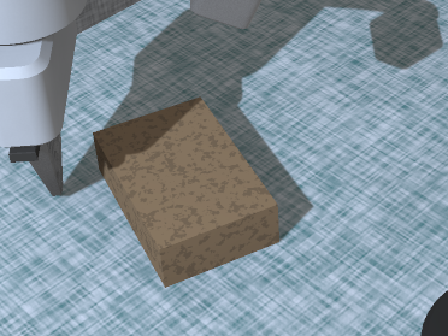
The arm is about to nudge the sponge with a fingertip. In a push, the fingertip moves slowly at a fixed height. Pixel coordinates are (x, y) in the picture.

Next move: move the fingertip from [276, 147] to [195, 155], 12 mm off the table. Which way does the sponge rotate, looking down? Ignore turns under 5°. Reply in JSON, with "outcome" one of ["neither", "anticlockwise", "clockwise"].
{"outcome": "anticlockwise"}
